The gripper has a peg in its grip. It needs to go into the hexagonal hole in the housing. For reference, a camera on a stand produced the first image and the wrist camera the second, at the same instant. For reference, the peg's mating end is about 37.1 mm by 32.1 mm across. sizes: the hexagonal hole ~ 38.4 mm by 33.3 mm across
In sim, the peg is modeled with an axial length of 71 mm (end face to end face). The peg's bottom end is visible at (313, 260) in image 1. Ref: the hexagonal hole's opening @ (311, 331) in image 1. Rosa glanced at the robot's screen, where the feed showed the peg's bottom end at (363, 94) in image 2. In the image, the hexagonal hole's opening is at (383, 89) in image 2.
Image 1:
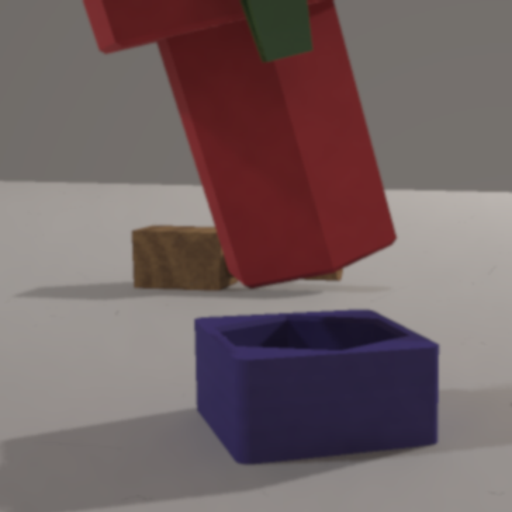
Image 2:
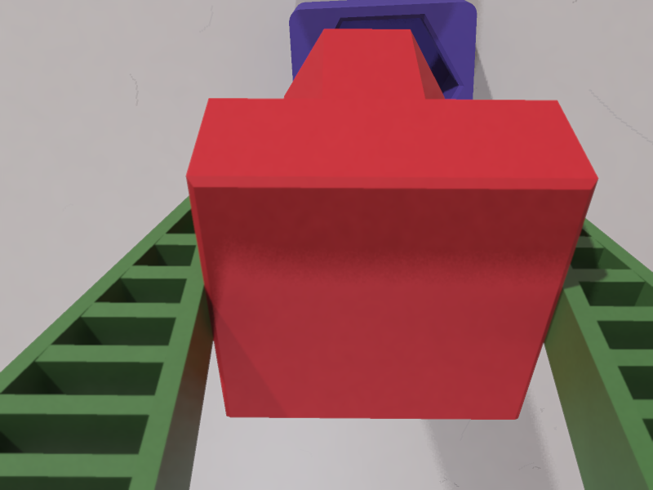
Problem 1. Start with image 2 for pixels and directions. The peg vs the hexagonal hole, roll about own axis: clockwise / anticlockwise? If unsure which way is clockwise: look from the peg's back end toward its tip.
Clockwise

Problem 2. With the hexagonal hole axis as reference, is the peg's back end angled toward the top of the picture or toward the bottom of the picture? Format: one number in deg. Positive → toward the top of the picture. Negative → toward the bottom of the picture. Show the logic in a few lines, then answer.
Tip at (363, 94)
50 mm back along its center line: (374, 232)
If it were straight, that would be at (372, 159)
The difference has a component of 76.2 px toward the bottom of the picture
At about 5.54 px/mm, that's 76.2 / 5.54 = 13.8 mm
Its back end leans asin(13.8 / 50) = 16° that way, so its tip points toward the top of the picture
Answer: -16

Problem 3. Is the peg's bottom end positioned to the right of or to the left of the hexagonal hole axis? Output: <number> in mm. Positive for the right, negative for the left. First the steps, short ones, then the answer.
Tip at (363, 94), hexagonal hole at (383, 89)
Gap along the axis ≈ 13.8 mm
Pushed straight in, it lands at (362, 82)
Its miss has a component of 20.9 px to the left
Scale that way ≈ 3.97 px/mm
Offset = 20.9 / 3.97 = 5.3 mm
Answer: -5.3

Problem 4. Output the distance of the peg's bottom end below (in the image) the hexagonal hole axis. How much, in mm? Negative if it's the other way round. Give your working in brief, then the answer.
Tip at (363, 94), hexagonal hole at (383, 89)
Gap along the axis ≈ 13.8 mm
Pushed straight in, it lands at (362, 82)
Its miss has a component of 7.0 px toward the top of the picture
Scale that way ≈ 4.0 px/mm
Offset = 7.0 / 4.0 = 1.8 mm
Answer: -1.8

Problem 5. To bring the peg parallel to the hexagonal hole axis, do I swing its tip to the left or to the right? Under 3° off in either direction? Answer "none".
none
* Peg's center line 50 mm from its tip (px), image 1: (242, 16)
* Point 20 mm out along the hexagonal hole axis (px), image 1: (310, 233)
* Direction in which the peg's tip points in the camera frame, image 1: [0.22, 0.93, 0.30]
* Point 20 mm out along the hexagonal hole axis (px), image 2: (388, 107)
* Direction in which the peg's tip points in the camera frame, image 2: [0.01, -0.66, 0.75]
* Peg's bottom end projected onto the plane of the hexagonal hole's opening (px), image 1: (314, 326)

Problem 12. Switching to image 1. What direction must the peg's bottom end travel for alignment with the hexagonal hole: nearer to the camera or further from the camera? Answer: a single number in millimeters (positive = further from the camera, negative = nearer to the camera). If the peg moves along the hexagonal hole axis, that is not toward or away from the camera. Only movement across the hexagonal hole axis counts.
-5.5

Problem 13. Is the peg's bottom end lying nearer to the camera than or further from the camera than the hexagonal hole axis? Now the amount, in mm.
Further, 5.5 mm
